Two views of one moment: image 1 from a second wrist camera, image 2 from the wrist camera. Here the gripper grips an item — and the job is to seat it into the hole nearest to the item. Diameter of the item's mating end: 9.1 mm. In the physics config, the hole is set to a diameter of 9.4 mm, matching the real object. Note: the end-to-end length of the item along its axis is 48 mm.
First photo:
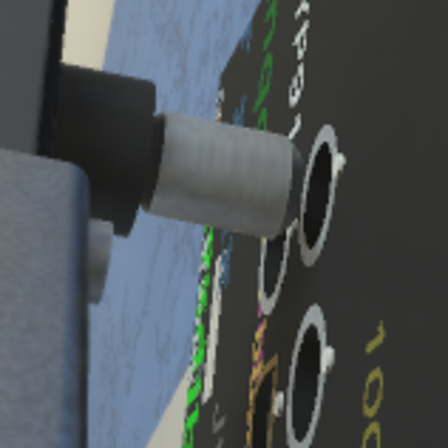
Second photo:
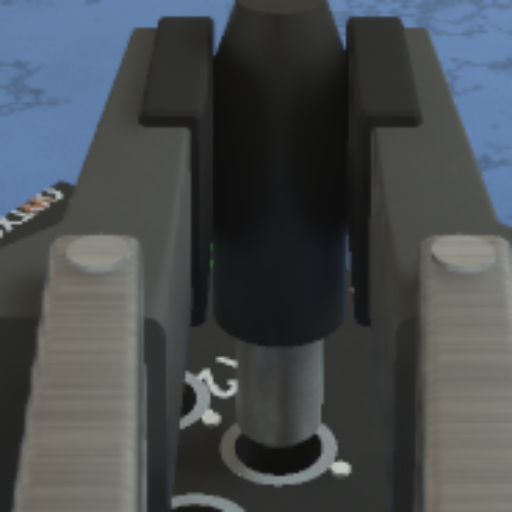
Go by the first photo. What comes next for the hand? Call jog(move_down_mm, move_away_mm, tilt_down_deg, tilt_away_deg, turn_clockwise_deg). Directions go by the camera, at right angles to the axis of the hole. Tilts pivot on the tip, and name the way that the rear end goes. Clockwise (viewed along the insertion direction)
jog(0.0, 0.0, 0, 0, 0)
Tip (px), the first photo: x=294, y=190
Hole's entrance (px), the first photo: x=317, y=195
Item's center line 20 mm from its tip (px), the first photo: x=73, y=145
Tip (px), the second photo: x=278, y=429
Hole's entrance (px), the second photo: x=278, y=447
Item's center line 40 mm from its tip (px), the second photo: x=280, y=75
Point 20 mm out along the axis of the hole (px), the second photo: x=278, y=275
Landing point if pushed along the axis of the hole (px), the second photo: x=278, y=447
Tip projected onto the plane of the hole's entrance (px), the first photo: x=317, y=195
